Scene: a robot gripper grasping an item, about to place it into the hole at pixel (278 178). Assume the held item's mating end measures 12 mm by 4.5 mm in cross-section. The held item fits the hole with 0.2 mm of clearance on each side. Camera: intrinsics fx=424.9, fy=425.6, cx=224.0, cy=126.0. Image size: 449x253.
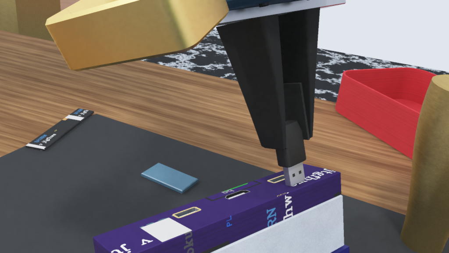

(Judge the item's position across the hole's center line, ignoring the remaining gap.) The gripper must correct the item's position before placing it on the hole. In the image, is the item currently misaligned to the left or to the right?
To the right
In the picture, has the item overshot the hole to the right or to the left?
It has overshot to the right.
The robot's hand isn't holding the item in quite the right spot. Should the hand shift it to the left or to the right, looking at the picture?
It should shift it to the left.
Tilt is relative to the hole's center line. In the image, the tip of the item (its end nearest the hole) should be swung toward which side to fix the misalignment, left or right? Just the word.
left
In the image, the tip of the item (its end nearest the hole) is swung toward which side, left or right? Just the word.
right
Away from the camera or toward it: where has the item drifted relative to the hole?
Toward it
